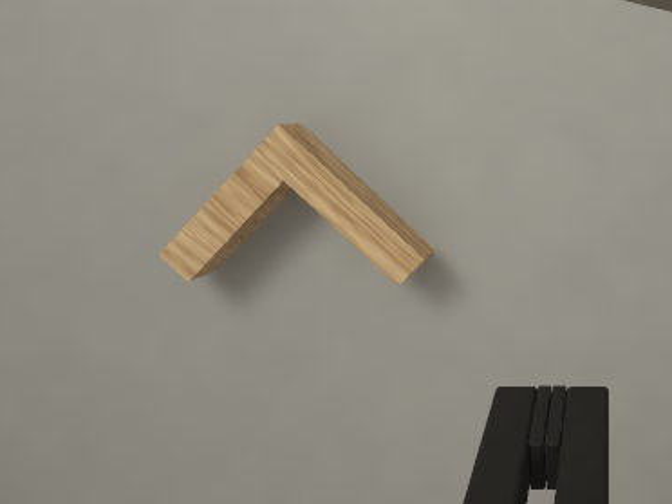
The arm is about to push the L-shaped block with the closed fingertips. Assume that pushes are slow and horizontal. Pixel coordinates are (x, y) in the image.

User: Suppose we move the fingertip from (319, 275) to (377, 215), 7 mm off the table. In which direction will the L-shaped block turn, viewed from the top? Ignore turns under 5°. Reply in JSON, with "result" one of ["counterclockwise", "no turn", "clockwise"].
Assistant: {"result": "counterclockwise"}
